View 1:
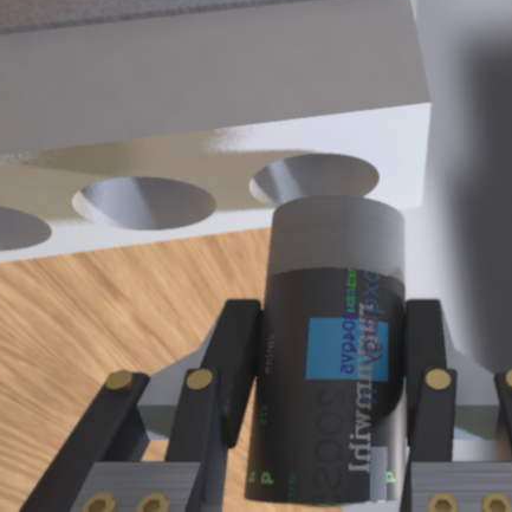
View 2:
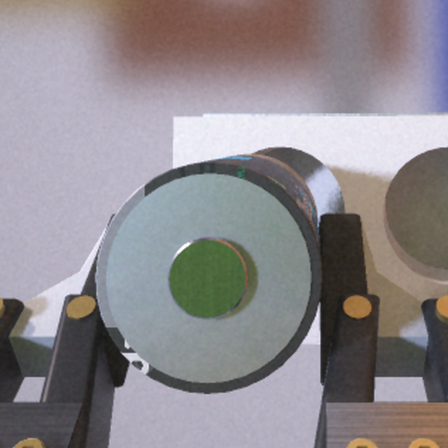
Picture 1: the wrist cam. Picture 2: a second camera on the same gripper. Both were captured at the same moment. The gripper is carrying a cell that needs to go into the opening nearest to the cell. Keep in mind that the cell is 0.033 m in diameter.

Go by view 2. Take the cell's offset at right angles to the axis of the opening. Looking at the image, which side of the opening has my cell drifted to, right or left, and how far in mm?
Left, 5.2 mm

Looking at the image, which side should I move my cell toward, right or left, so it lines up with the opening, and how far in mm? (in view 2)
Right, 5.2 mm

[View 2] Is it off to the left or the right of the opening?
left

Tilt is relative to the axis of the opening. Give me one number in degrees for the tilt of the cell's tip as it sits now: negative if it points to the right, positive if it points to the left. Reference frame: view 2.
+8°

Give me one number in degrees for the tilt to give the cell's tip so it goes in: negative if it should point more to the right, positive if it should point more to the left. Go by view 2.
-8°

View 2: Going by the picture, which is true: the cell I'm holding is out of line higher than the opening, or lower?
lower

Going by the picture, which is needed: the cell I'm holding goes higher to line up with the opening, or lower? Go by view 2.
higher
